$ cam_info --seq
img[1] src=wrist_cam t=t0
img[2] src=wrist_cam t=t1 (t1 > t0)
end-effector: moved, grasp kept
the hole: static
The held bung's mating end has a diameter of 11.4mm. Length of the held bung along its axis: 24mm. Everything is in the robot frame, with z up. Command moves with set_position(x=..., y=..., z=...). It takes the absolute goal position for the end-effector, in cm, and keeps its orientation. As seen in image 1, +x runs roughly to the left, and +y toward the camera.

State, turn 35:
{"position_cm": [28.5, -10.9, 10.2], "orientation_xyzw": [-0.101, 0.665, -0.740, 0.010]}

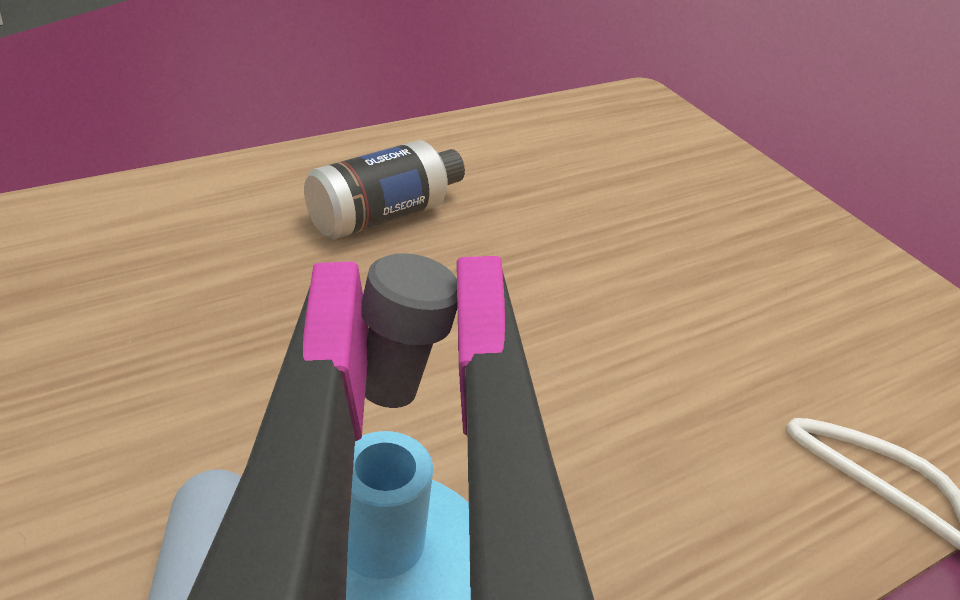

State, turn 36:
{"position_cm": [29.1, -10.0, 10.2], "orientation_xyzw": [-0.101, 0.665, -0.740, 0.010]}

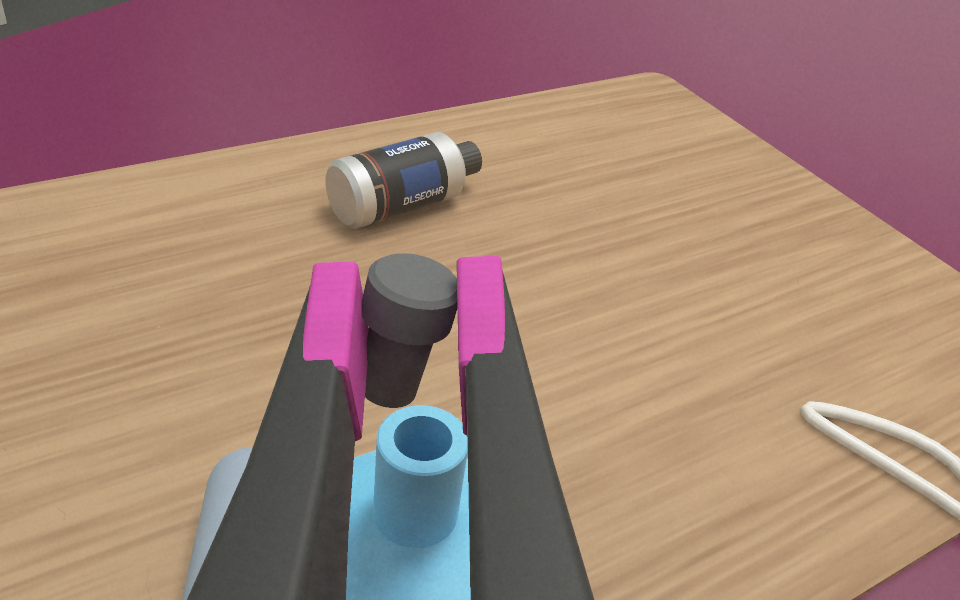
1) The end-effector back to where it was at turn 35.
set_position(x=28.5, y=-10.9, z=10.2)

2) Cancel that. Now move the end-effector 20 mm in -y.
set_position(x=29.1, y=-12.0, z=10.2)
